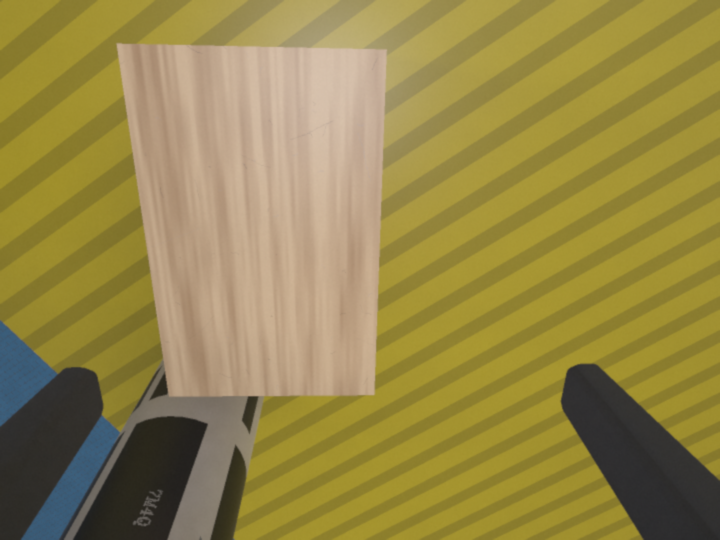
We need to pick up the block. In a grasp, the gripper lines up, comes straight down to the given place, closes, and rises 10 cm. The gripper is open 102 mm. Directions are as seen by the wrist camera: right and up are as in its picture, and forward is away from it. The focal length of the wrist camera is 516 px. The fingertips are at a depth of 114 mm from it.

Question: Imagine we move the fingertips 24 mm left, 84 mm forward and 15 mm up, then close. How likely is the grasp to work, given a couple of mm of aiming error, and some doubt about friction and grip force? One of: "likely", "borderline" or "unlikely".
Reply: likely

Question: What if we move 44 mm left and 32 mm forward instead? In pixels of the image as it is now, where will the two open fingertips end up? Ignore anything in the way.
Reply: (2, 363) and (367, 361)

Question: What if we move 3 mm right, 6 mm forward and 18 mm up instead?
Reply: (127, 303) and (565, 302)

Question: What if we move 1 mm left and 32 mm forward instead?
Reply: (154, 364) and (515, 361)
